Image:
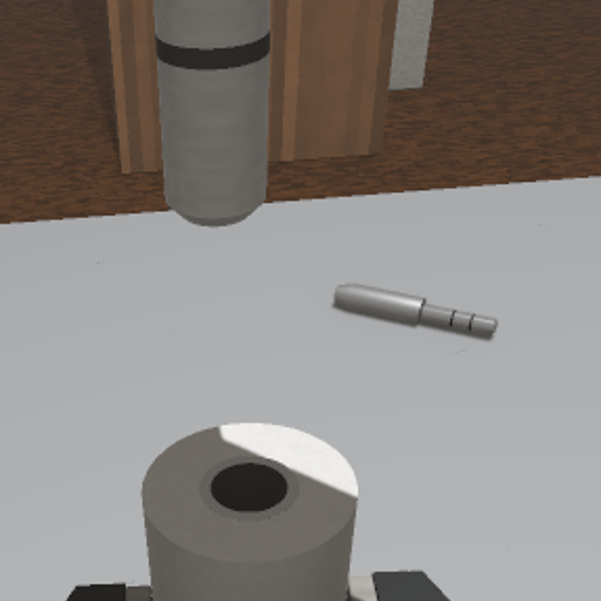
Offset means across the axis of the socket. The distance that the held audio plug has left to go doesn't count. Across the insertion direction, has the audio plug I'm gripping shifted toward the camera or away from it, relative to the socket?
It has shifted toward the camera.
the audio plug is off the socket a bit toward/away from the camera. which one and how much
toward, 3.4 mm
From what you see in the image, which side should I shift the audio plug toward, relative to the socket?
The right
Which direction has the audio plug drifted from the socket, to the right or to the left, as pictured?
It has drifted to the left.
